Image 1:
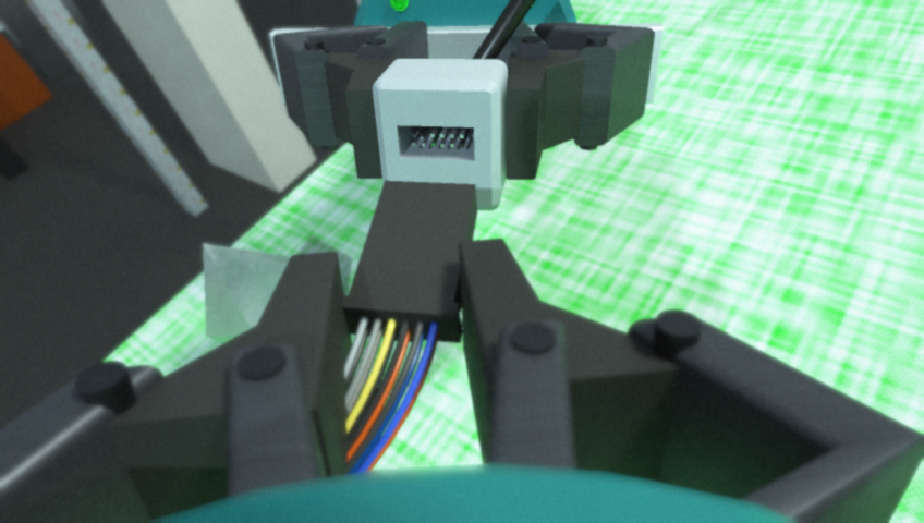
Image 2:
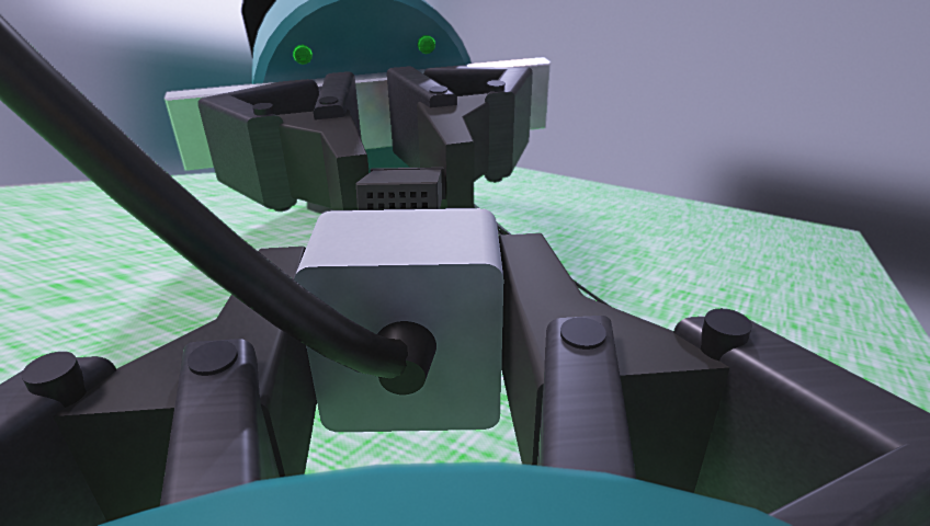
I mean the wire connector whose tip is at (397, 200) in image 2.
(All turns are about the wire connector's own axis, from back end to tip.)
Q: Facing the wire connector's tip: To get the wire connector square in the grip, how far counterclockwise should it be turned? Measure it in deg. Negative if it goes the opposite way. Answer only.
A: +5

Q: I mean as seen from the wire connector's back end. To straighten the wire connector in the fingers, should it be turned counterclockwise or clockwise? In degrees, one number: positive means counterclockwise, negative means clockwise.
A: -5
